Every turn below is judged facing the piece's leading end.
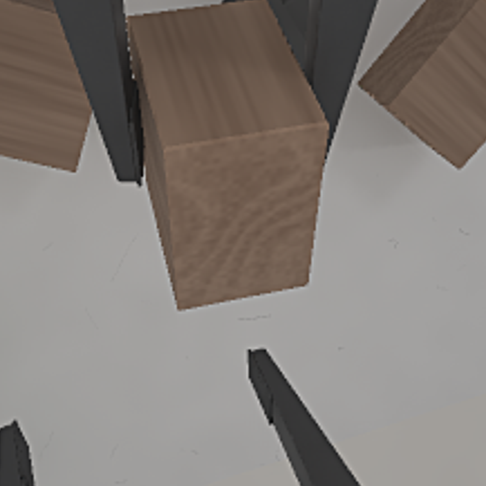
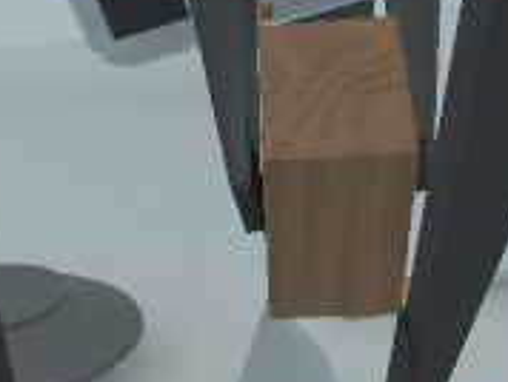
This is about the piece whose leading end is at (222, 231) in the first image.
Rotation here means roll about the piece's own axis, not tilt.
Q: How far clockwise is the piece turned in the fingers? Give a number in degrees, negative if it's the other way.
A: 13
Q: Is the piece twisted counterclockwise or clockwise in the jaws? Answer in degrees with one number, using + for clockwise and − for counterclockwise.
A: 13
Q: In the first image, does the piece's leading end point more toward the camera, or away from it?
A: Away
